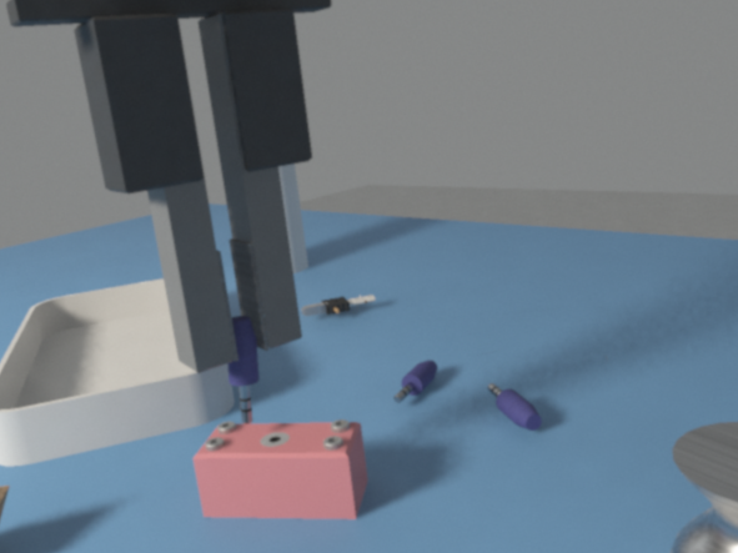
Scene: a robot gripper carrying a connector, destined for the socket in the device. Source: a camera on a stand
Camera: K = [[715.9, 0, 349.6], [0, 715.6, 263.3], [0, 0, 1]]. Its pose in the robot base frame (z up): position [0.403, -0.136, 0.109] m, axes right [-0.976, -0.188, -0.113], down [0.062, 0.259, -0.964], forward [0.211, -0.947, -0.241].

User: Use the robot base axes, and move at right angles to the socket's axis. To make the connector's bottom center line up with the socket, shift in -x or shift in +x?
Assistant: -x
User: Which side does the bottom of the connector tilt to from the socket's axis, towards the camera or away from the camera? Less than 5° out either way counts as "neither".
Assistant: neither
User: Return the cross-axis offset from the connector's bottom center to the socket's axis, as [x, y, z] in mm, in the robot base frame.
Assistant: [-8.7, 1.0, 0.0]
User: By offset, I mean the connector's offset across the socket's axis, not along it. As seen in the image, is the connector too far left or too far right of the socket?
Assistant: Too far left
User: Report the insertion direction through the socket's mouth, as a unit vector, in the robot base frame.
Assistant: [0.00, 0.00, -1.00]
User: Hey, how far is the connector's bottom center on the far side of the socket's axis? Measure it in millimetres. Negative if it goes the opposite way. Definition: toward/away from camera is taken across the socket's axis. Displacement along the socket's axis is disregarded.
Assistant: 4.2
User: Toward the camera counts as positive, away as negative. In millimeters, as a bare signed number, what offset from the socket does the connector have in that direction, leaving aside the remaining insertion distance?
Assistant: -4.2
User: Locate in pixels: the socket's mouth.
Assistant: [274, 439]
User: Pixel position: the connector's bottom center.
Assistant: [247, 422]
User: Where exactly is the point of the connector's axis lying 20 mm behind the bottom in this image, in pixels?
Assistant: [242, 362]
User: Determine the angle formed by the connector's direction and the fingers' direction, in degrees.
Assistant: 5
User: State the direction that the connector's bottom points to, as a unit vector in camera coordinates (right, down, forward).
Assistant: [0.04, 0.98, 0.19]
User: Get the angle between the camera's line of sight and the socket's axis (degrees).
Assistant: 63
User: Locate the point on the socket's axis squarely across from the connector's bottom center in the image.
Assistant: [272, 423]
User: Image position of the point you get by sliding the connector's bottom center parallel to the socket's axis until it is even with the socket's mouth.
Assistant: [249, 438]
